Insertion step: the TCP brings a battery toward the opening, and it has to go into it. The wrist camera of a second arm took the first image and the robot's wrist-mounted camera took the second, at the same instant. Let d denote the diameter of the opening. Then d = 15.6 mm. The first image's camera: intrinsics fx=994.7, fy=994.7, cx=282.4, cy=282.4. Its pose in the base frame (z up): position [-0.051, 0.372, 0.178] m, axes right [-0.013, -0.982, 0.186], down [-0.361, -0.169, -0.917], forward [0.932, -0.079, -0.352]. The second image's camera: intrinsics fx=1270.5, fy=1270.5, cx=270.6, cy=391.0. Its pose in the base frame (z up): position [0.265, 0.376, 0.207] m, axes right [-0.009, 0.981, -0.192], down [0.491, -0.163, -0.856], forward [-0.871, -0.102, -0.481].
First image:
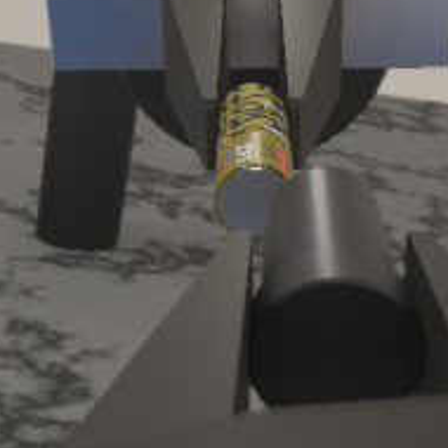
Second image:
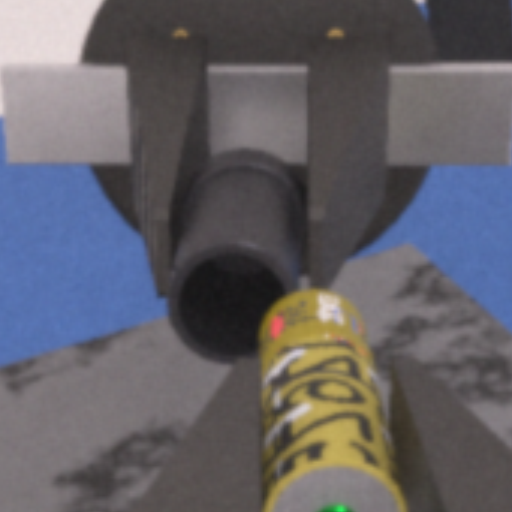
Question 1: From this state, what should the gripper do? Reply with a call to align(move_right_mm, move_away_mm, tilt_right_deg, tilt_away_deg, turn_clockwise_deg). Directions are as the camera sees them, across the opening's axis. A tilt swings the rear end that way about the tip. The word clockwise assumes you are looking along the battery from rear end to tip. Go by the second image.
align(-11.3, 0.1, -2, 2, 0)
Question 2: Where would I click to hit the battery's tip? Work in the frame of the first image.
[255, 203]
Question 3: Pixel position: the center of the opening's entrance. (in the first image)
[323, 223]
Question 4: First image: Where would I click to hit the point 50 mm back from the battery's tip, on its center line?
[252, 115]
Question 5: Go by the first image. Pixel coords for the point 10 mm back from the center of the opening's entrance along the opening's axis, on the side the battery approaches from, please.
[320, 201]
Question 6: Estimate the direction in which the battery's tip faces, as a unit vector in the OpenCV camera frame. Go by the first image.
[0.04, 0.45, -0.89]
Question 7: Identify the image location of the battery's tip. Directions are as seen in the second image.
[313, 339]
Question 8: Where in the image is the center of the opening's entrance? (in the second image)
[232, 305]
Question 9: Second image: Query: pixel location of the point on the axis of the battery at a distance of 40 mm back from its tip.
[329, 477]
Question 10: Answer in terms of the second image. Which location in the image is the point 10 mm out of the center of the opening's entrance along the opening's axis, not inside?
[229, 332]
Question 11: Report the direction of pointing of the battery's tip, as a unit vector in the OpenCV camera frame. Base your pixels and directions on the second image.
[-0.01, -0.40, 0.92]
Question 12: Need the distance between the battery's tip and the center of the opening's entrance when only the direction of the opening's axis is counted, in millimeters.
10.7 mm
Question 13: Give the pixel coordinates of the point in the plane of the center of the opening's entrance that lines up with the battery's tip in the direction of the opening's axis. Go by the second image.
[312, 309]
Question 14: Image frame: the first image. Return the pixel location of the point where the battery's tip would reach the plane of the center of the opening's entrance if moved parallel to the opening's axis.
[253, 226]
